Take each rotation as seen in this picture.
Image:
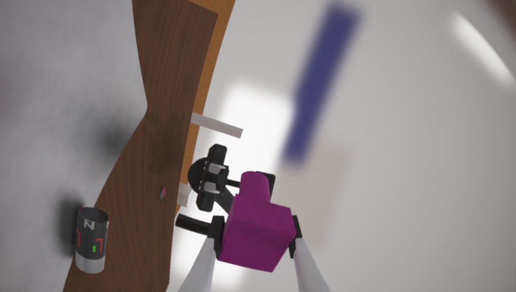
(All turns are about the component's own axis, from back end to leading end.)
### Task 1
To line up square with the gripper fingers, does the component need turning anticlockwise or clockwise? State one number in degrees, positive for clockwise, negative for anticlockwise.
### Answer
-18.6
